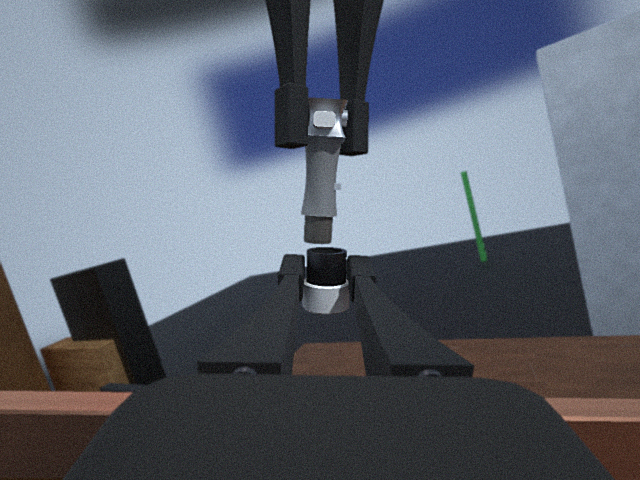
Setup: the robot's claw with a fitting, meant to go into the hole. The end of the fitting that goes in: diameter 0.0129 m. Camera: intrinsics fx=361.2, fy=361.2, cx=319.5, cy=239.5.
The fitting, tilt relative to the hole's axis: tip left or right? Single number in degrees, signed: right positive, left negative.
-2.1
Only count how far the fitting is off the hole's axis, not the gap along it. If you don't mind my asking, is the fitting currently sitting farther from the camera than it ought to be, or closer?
farther
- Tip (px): (317, 242)
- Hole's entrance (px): (326, 250)
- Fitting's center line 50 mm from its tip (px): (323, 129)
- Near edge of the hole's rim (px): (326, 253)
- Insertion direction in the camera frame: [-0.02, 0.99, 0.16]
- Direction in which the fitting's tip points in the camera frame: [-0.05, 0.99, 0.13]
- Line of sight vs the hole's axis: 79.3°
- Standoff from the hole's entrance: 1.5 mm
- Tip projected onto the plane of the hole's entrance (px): (317, 245)
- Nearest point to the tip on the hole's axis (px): (326, 246)
